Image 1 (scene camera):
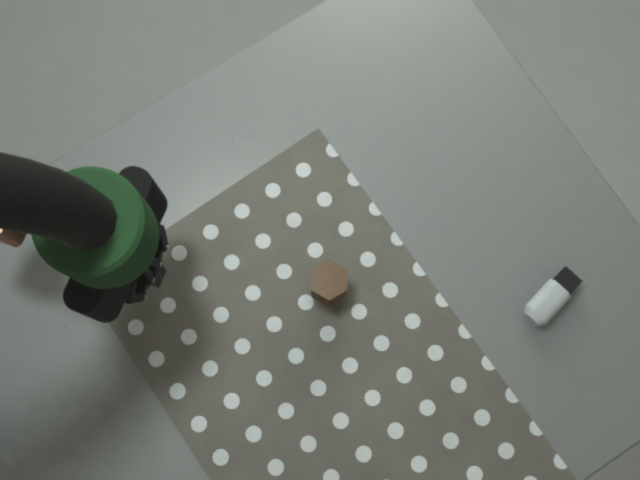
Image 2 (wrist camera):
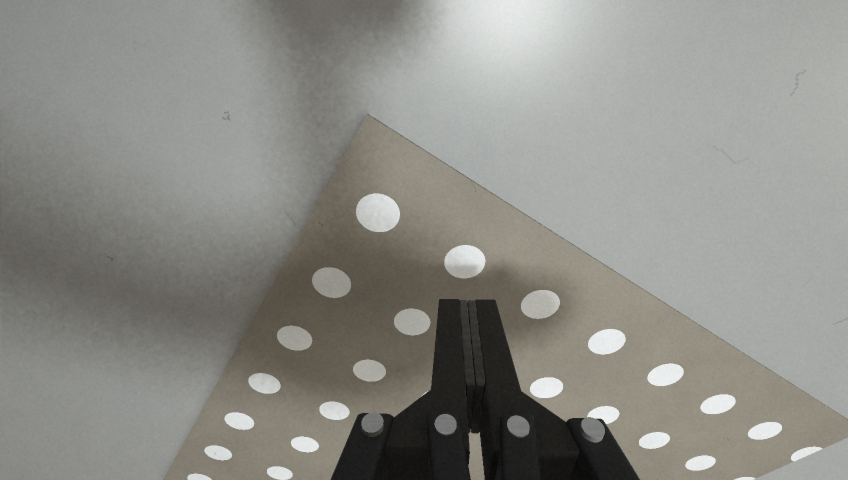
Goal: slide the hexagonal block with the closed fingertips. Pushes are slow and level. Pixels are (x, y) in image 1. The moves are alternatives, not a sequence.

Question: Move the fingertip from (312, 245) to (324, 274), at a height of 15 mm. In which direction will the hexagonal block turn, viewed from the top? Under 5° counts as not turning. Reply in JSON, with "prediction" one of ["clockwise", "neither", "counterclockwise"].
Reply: {"prediction": "neither"}

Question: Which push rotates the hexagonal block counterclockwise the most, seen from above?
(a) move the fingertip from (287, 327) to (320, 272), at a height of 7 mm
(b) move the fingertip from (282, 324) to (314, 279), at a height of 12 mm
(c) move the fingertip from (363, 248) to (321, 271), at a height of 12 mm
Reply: (c)

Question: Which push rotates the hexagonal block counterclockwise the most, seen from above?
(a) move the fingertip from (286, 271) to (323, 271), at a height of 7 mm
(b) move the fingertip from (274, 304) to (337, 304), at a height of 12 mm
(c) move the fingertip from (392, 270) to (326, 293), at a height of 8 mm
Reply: (b)
